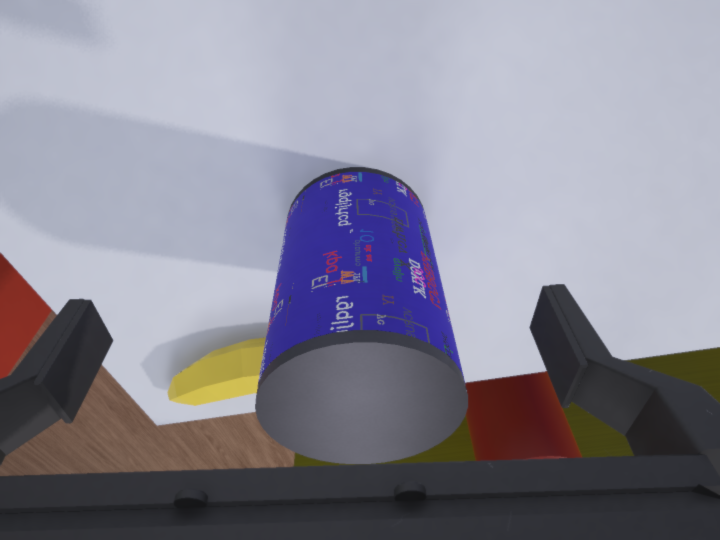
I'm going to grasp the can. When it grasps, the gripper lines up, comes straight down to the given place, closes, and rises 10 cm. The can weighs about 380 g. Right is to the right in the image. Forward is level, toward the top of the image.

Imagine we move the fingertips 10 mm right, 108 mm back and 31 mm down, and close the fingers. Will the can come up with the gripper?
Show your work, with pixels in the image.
Open fingertips: [239, 434] and [477, 427]
Their height above the table: 89 mm
Way in: clear.
Between the pads: nothing. They close 3 mm to the side of it.
Answer: No

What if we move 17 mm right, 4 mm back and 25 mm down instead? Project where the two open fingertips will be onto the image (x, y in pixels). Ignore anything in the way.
[201, 268] and [564, 257]

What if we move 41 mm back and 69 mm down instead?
[204, 268] and [460, 260]
